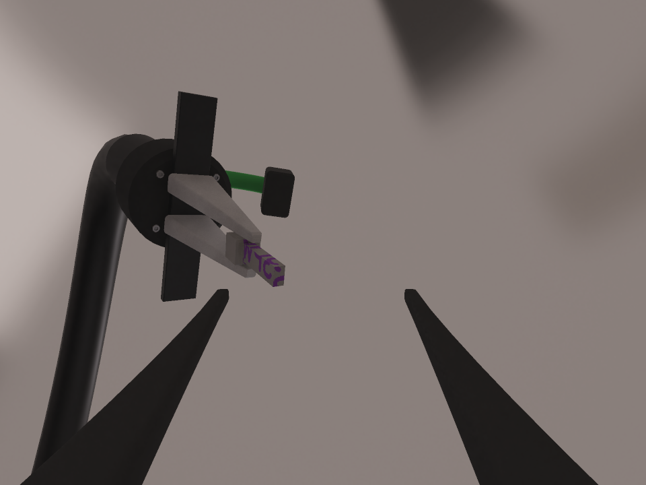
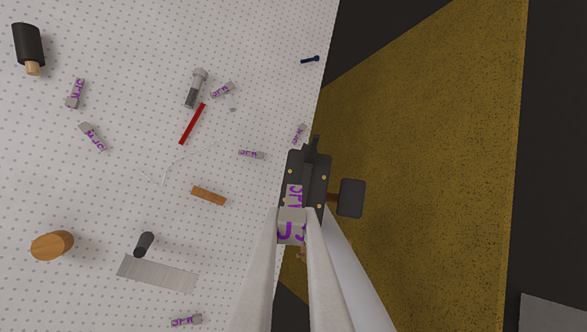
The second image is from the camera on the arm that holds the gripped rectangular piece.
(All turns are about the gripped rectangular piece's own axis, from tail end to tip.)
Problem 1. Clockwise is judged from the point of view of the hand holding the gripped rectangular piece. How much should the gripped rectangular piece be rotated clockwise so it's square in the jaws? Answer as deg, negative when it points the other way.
-4
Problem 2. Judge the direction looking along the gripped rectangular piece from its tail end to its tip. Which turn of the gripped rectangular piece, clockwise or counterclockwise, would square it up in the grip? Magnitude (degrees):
Counterclockwise, 4 degrees
